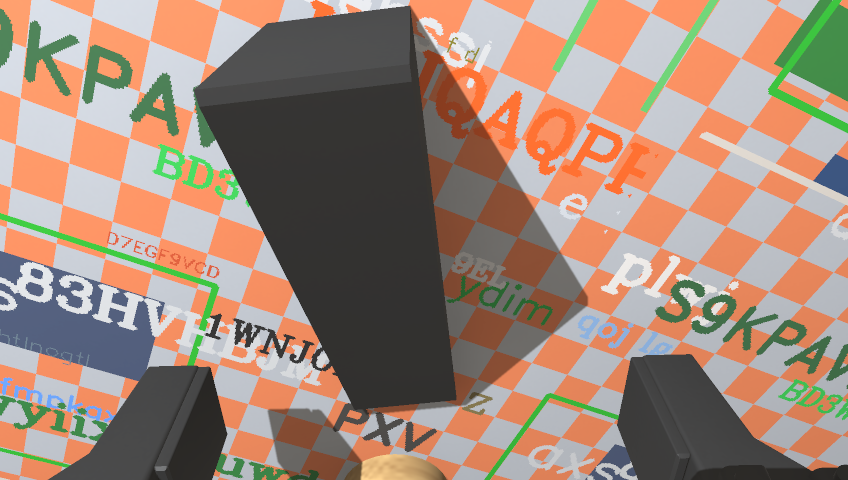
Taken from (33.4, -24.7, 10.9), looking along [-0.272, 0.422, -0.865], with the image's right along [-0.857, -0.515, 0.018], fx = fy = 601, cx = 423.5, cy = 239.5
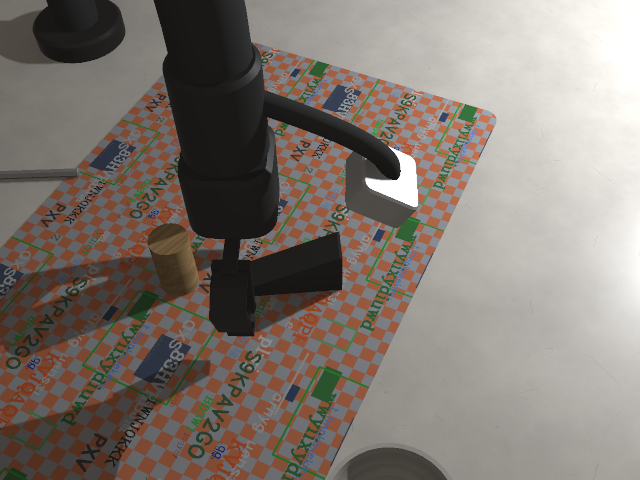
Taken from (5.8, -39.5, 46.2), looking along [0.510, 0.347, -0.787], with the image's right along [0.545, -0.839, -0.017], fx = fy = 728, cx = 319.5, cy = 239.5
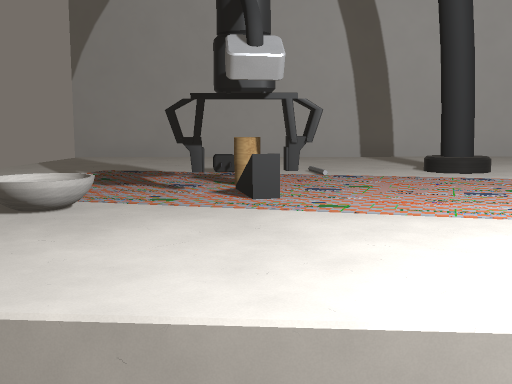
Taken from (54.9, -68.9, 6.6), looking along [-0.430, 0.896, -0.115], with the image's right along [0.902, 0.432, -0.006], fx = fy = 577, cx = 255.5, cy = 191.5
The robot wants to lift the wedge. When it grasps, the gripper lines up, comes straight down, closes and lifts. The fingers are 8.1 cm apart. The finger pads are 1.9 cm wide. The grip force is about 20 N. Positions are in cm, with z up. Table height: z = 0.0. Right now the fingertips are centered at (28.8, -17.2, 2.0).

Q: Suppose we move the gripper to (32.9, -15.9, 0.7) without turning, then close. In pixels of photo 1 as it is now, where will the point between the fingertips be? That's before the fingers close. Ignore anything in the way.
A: (221, 318)

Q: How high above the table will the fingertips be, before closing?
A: 0.7 cm

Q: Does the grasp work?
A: No
